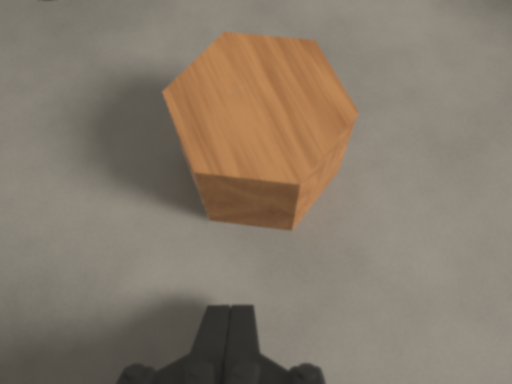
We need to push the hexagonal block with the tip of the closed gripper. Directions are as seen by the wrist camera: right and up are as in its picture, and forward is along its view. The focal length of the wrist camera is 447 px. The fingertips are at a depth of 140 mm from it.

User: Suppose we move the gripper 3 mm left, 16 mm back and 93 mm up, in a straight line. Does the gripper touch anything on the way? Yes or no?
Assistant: Yes
